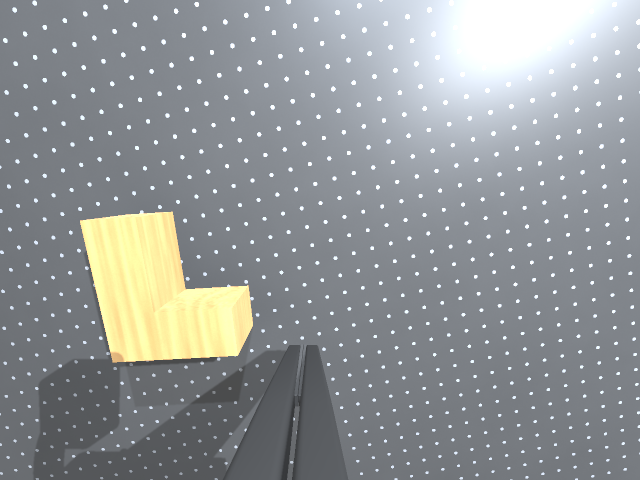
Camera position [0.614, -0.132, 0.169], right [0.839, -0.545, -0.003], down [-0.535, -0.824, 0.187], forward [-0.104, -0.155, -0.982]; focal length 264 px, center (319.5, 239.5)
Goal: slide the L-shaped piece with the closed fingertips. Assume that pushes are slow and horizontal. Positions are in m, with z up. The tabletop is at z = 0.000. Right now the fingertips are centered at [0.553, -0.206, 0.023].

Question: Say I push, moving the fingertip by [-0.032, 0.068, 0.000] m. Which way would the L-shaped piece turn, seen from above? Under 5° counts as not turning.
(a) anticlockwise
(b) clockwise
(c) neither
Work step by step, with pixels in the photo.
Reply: The push goes from [303, 348] to [193, 287].
In the photo, it goes mostly left.
The center of mass is at [167, 295]. Projected to the push's height, it's at [161, 299].
The push's line passes above the center of mass.
Pushing left, above the center of mass, turns it counterclockwise.
Answer: a

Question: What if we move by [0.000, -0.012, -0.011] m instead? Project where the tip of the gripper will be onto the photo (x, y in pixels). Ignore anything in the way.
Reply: [315, 352]

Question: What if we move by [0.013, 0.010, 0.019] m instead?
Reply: [310, 344]

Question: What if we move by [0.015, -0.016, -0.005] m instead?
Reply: [338, 352]

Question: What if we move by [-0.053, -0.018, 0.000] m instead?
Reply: [250, 410]

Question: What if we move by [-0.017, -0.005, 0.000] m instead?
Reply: [284, 369]

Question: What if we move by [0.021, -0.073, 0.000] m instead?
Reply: [393, 418]
